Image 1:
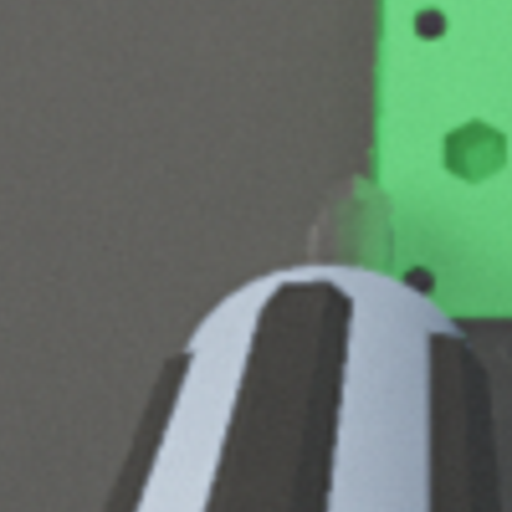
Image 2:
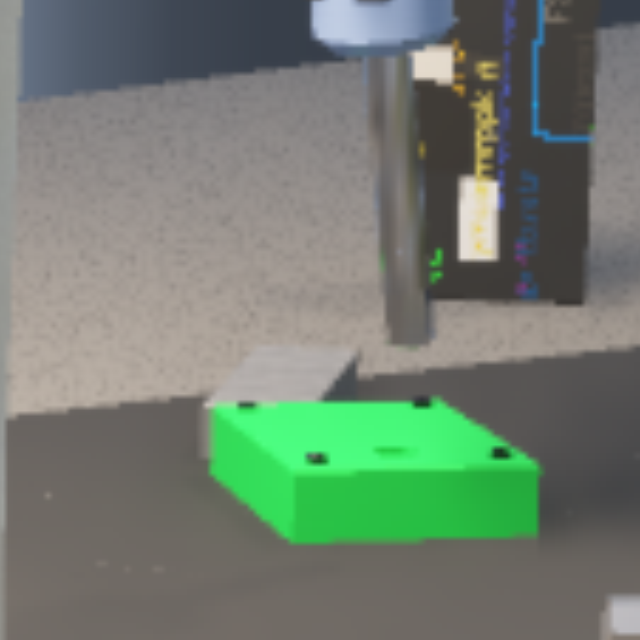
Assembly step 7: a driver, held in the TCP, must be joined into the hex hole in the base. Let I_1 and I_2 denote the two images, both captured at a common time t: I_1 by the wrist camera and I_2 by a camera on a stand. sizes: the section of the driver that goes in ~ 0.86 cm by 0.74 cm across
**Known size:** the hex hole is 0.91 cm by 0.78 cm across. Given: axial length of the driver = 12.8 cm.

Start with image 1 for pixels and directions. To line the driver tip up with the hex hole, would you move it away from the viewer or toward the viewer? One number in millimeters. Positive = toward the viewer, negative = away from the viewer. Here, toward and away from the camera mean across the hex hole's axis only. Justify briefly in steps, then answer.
Image 1: leading end at (356, 210), hex hole at (474, 151)
Image 2: leading end at (411, 342), hex hole at (396, 452)
Let g be the gap along the axis, d the offset away from image 1's camera, and s the offset to the right in image 1
s ≈ -14.6 mm
In image 1 it looks 2.8 mm out along the axis: 0.41 g + 0.91 d + 0.08 s = 2.8
In image 2 it looks 19.3 mm out along the axis: 0.98 g + 0.1 d + 0.18 s = 19.3
Solving: g = 23.0 mm, d = -6.0 mm
Answer: -6.0
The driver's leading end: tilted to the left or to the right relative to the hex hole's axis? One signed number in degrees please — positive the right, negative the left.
3
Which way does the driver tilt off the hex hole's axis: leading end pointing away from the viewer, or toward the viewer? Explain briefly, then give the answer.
If it were straight, the driver would be seen about 25° from end-on
It's seen about 16° from end-on
Its tail end leans 25 - 16 = 9° toward the viewer, so its leading end points away from the viewer
Answer: Away
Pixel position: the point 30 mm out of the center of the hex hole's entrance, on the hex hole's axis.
(504, 263)
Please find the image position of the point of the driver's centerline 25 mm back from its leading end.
(346, 285)
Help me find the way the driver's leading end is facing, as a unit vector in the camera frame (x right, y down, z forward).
[0.09, -0.19, 0.98]
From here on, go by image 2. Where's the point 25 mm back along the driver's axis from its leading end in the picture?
(399, 203)
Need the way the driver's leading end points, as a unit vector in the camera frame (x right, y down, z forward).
[0.08, 0.94, 0.33]
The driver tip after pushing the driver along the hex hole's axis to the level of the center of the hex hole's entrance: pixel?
(406, 470)
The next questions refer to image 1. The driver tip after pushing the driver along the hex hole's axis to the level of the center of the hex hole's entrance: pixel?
(348, 130)
